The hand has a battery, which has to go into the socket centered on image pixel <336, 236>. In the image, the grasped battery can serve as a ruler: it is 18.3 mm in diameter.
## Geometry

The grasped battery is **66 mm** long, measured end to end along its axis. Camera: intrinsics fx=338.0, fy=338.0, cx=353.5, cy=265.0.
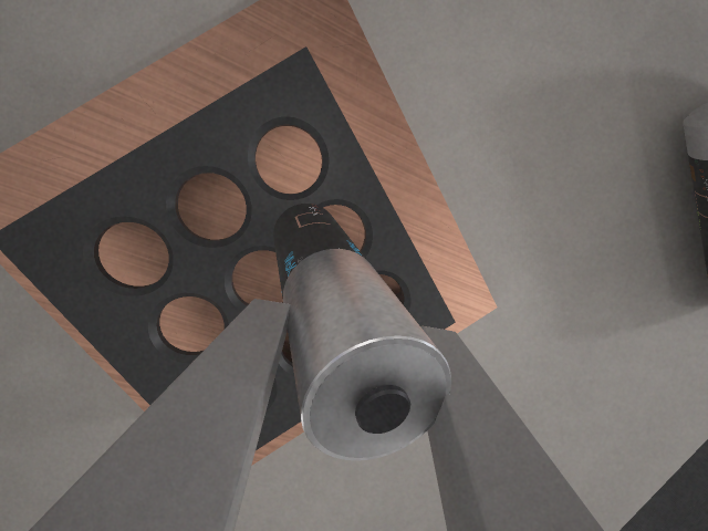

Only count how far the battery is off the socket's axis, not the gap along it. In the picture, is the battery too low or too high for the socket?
It's too high in the picture.
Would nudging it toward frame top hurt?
Yes
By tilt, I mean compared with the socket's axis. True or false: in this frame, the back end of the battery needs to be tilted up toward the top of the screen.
True
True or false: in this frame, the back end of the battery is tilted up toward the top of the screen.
False
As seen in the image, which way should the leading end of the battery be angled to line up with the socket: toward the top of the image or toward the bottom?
bottom
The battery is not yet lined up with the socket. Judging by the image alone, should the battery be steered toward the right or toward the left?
Toward the right
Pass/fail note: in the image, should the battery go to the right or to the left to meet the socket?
To the right
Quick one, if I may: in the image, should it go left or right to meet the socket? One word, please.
right
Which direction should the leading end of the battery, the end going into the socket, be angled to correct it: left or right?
right
